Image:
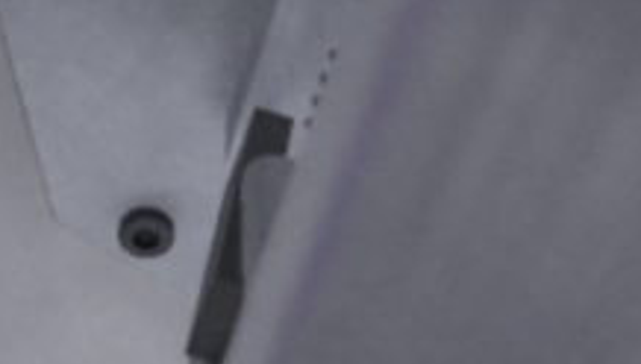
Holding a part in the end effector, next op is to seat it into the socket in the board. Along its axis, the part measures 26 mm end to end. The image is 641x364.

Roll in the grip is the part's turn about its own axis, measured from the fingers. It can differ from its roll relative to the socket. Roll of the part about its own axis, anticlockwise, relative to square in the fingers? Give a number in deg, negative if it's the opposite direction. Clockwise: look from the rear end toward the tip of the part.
-1

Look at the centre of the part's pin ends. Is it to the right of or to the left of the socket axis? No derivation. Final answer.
Left

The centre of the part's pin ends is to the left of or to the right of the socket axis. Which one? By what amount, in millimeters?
Left, 5.0 mm

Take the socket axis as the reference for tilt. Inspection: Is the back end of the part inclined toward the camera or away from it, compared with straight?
The back end is inclined 7° away from the camera.

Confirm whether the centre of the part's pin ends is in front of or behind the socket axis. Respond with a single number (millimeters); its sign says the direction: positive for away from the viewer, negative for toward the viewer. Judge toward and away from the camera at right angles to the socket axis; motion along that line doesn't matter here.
+0.4
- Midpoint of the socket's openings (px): (322, 91)
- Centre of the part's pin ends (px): (269, 106)
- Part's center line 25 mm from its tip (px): (221, 316)
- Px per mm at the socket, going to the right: 10.9
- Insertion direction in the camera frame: [-0.02, -0.61, 0.80]
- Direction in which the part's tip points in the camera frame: [0.16, -0.70, 0.70]
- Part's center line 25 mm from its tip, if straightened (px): (278, 289)
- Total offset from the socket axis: 5.0 mm
